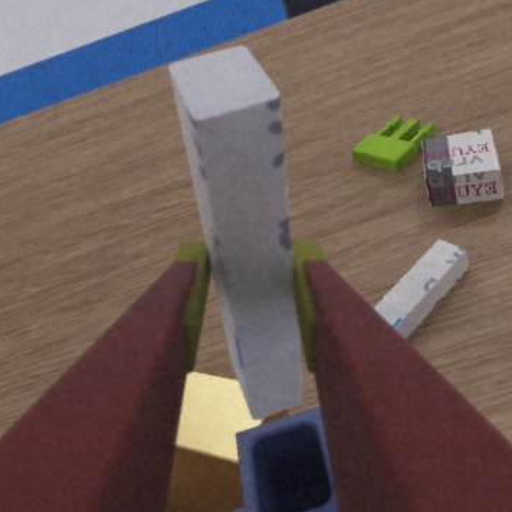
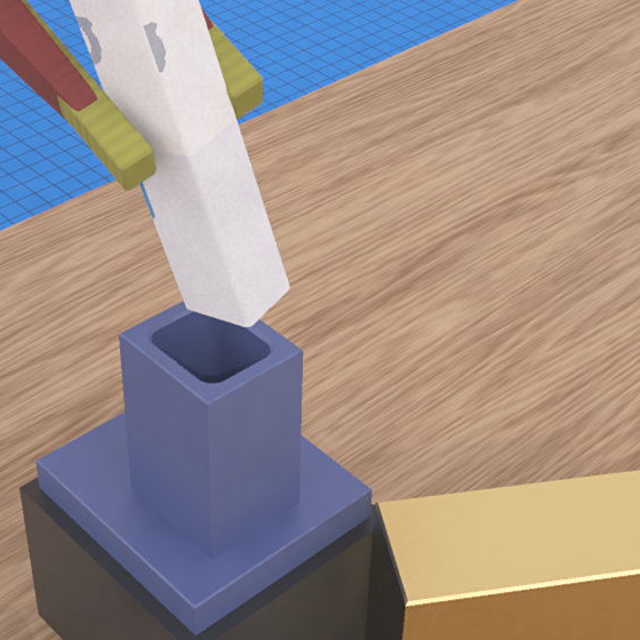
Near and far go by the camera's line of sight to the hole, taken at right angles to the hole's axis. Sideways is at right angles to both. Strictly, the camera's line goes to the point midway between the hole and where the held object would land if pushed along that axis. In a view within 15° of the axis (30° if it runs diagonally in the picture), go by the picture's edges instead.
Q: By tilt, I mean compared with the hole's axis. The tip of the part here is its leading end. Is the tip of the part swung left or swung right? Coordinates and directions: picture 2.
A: It's swung right.
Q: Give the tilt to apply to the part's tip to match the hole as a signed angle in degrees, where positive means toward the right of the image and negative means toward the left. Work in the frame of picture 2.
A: -15°
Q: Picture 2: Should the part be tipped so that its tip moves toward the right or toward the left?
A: Its tip should move toward the left.
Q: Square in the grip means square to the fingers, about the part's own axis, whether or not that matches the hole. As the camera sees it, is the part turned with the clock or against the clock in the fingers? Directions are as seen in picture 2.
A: against
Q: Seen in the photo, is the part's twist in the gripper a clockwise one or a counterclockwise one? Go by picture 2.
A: It's a counterclockwise twist.
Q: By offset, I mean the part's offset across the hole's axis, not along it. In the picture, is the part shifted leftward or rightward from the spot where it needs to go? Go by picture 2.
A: It's shifted rightward.
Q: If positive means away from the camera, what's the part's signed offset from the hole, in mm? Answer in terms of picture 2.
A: -9.8 mm
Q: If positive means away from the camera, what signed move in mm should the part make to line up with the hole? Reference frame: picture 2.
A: +9.8 mm
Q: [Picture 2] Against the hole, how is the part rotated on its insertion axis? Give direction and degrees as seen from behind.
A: Anticlockwise 10°
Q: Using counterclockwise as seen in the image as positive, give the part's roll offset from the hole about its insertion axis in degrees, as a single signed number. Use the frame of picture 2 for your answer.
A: 10
